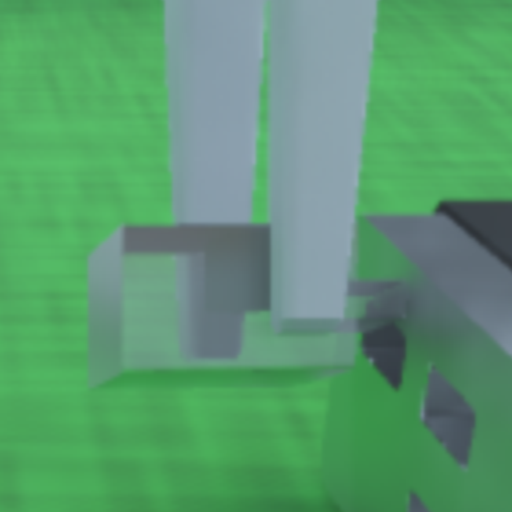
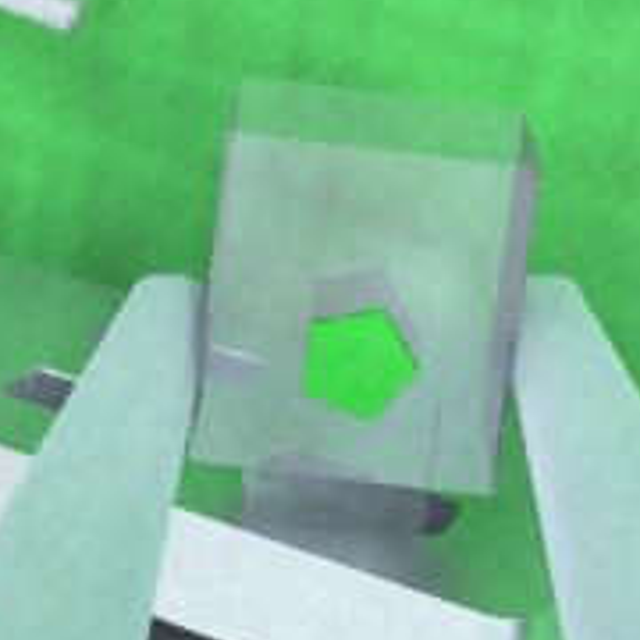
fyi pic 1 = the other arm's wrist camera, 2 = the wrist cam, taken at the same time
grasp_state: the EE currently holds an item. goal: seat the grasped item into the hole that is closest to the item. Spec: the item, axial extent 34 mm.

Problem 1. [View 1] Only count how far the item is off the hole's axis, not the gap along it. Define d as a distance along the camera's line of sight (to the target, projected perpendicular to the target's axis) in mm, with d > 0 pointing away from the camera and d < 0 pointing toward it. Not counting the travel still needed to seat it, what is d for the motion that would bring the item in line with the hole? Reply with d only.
1.5
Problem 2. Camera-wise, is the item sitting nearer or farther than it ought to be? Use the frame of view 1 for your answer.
nearer
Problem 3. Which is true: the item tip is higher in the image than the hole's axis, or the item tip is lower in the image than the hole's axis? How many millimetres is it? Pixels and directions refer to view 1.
4.4 mm higher
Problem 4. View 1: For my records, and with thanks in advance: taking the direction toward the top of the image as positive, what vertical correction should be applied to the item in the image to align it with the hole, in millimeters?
-4.4 mm
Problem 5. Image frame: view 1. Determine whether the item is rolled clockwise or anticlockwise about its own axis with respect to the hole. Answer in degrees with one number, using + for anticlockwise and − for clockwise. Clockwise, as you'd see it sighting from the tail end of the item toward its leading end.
23.1
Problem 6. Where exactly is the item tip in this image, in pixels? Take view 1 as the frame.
[387, 306]
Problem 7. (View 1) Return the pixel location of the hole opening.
[382, 344]
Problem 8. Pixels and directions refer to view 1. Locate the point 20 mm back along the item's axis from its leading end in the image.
[220, 309]
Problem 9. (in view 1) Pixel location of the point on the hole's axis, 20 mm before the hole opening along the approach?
[217, 347]
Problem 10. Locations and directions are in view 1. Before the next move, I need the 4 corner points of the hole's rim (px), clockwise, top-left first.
[367, 298], [407, 340], [399, 393], [360, 348]
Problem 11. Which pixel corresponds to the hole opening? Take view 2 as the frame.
[354, 489]
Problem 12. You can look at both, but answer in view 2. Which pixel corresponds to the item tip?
[331, 510]
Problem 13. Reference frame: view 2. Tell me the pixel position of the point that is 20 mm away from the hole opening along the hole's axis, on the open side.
[384, 269]
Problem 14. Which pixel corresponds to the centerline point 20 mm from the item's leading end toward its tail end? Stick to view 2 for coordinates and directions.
[362, 284]
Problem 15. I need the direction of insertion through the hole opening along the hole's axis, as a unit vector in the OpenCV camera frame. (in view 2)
[-0.13, 0.98, 0.17]
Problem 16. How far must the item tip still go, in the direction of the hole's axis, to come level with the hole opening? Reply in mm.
0.2 mm
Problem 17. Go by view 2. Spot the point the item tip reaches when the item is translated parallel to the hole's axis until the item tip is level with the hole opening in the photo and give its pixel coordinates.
[331, 512]
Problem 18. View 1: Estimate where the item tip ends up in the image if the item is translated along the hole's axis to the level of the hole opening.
[388, 306]
